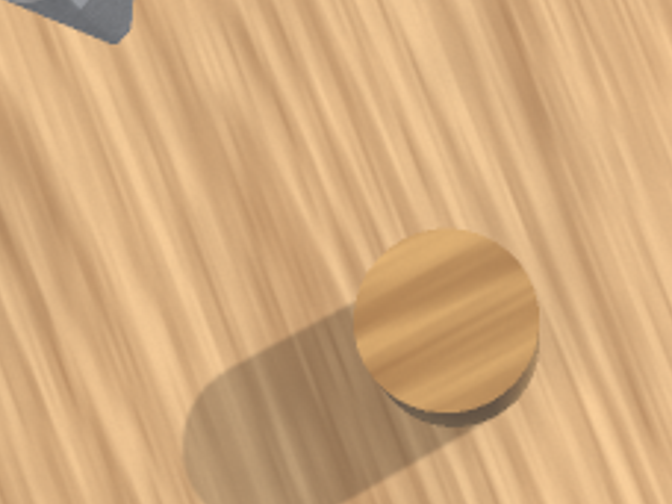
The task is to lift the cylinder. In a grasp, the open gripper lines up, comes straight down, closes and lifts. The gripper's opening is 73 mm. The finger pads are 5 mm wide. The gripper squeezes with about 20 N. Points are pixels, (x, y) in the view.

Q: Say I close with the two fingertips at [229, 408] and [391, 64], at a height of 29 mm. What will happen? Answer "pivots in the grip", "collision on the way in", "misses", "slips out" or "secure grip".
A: misses
